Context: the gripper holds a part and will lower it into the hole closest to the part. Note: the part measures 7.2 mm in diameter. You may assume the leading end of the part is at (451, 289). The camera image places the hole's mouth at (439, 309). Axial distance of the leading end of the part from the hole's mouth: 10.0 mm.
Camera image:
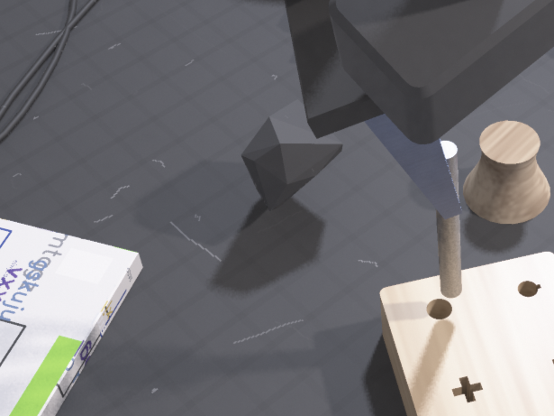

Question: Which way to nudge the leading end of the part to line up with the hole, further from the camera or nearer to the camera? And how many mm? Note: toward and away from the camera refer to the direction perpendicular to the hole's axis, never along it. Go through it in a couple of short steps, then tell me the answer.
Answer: Lower end at (451, 289), hole at (439, 309)
Gap along the axis ≈ 10.0 mm
Pushed straight in, it lands at (451, 307)
Its miss has a component of 1.5 px further from the camera
Scale that way ≈ 2.4 px/mm
Offset = 1.5 / 2.4 = 0.6 mm
Answer: Nearer, 0.6 mm
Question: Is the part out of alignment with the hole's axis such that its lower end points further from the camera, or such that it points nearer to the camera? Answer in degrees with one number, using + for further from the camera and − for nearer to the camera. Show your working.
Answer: If it were straight, the part would be seen about 37° from end-on
It's seen about 37° from end-on
Its top leans 37 - 37 = 0°
Answer: 0
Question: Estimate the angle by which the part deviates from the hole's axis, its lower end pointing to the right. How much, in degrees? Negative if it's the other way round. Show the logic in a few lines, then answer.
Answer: Lower end at (451, 289)
50 mm back along its center line: (446, 188)
If it were straight, that would be at (452, 187)
The difference has a component of 6.0 px to the left
At about 3.35 px/mm, that's 6.0 / 3.35 = 1.8 mm
Its top leans asin(1.8 / 50) = 2° that way, so its lower end points to the right
Answer: 2
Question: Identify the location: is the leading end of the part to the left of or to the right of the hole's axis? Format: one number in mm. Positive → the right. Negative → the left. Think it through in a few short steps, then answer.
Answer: Lower end at (451, 289), hole at (439, 309)
Gap along the axis ≈ 10.0 mm
Pushed straight in, it lands at (451, 307)
Its miss has a component of 11.7 px to the right
Scale that way ≈ 2.97 px/mm
Offset = 11.7 / 2.97 = 3.9 mm
Answer: 3.9
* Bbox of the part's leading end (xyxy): [440, 280, 462, 298]
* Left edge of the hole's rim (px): (426, 308)
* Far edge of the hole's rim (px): (439, 298)
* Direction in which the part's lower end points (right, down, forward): [0.05, 0.65, 0.75]
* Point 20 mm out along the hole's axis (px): (439, 272)
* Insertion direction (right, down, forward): [0.02, 0.66, 0.75]
